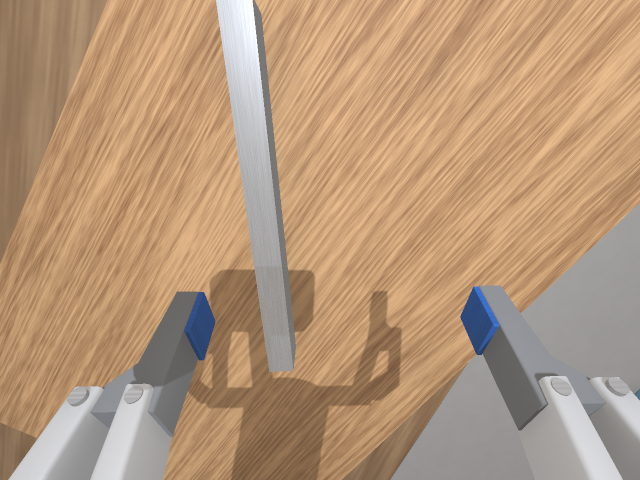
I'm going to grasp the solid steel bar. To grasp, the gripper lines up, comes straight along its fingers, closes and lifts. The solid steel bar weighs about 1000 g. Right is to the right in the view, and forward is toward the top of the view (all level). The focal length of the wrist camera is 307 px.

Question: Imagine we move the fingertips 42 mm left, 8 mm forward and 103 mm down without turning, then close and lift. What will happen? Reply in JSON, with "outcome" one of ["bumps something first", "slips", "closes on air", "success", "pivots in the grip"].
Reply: {"outcome": "success"}
